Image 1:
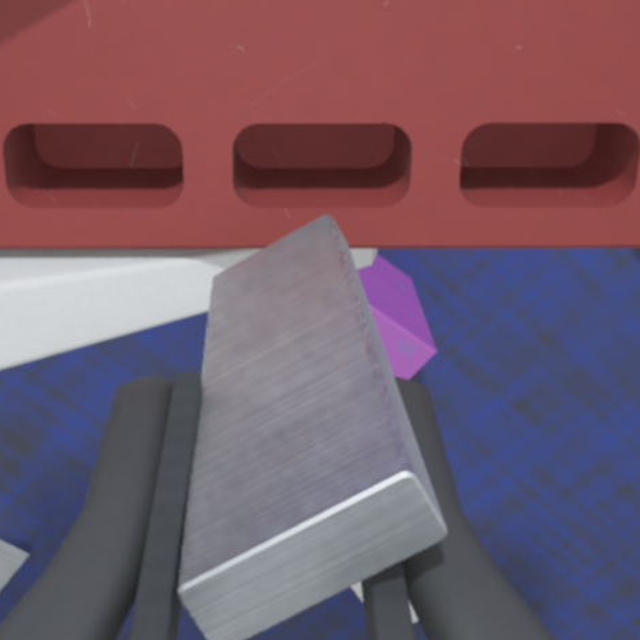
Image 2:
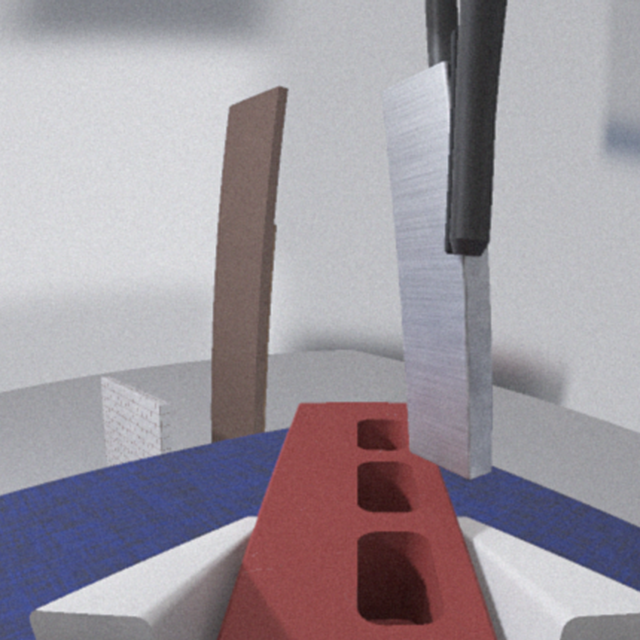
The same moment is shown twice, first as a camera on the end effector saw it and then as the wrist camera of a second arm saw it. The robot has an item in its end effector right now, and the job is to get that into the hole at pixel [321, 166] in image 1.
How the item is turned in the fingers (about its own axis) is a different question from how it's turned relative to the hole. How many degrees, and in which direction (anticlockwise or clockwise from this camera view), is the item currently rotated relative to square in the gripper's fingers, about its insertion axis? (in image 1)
30°, anticlockwise
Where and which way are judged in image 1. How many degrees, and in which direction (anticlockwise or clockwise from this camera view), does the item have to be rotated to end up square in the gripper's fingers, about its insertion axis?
30°, clockwise
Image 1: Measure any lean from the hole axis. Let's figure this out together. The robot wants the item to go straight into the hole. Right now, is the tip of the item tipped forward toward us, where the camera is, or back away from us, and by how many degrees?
Back away from us, 5 degrees.
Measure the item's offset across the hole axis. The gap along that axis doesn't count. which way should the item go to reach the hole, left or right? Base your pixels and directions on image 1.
right
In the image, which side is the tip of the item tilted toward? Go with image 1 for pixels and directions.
Left
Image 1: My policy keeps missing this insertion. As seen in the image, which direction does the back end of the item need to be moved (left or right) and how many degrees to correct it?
Left, 2 degrees
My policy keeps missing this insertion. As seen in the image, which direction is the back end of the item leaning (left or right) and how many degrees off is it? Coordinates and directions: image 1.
Right, 2 degrees
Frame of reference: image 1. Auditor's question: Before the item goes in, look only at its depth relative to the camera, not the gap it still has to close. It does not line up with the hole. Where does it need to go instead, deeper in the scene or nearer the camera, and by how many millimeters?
Nearer the camera, 9.4 mm
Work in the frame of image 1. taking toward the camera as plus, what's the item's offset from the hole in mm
-9.4 mm
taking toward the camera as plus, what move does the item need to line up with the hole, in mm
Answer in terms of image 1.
+9.4 mm
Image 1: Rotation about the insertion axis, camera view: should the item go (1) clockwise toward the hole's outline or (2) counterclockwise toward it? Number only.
1
